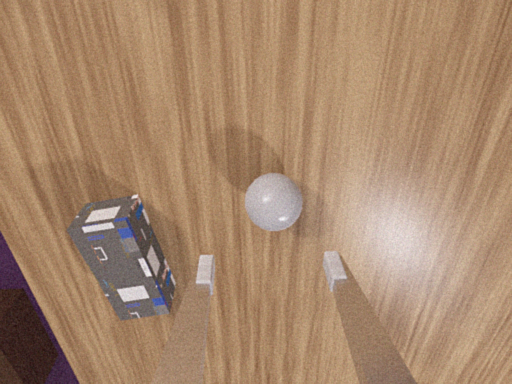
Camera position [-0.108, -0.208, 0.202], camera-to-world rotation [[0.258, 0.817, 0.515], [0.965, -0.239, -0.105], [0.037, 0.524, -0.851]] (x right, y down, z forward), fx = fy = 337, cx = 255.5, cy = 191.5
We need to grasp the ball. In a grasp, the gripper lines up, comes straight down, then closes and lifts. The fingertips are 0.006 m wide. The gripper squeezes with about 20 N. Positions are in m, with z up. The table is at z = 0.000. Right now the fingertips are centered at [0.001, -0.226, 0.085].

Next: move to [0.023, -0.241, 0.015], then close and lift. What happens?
A finger hits the ball on the way in.

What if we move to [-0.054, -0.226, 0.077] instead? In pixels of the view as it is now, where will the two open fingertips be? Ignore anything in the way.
[172, 151] and [298, 148]

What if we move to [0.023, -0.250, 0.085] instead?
[182, 302] and [282, 299]
